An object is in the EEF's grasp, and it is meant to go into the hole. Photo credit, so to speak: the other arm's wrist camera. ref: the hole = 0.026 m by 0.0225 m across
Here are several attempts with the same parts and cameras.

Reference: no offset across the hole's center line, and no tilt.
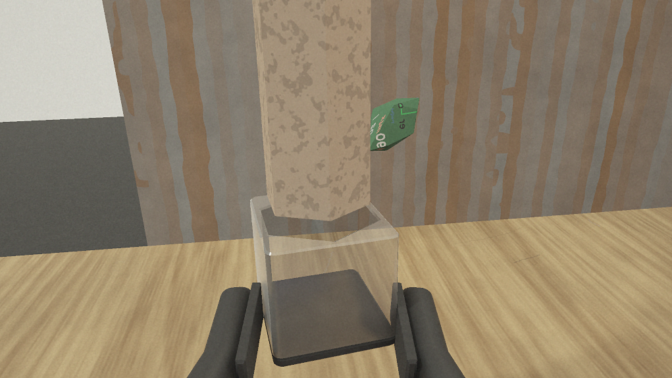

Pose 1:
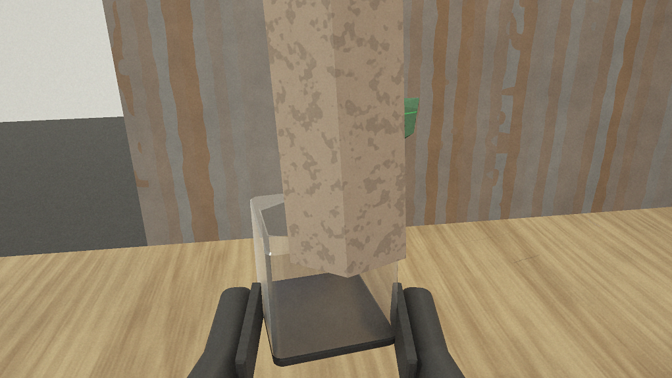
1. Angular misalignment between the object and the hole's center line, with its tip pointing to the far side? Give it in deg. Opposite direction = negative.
0

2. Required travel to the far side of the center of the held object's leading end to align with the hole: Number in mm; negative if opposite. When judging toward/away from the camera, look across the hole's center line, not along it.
16.3
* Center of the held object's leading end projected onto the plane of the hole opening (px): (348, 249)

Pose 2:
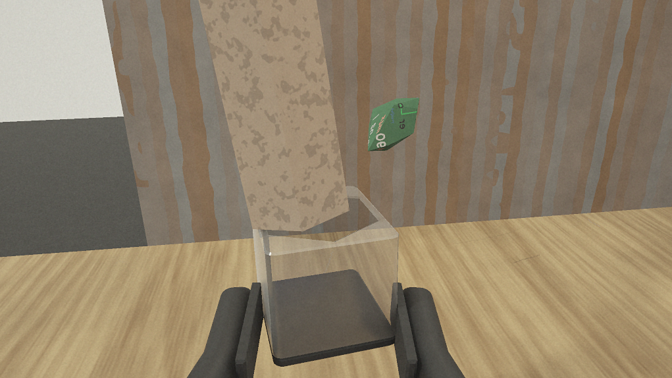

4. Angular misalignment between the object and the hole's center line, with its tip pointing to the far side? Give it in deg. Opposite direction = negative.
-1

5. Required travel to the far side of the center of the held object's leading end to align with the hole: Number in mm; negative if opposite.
0.7
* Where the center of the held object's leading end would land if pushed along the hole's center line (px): (300, 216)

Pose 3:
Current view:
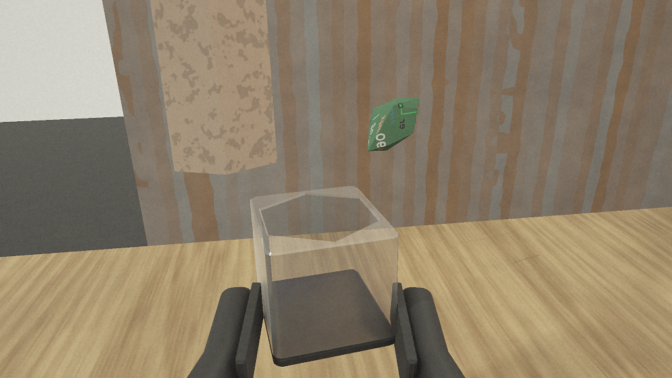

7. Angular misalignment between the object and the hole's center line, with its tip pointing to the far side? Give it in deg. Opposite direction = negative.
-2

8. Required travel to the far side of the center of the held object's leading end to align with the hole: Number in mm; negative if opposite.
-3.0
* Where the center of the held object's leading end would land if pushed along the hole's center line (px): (232, 215)
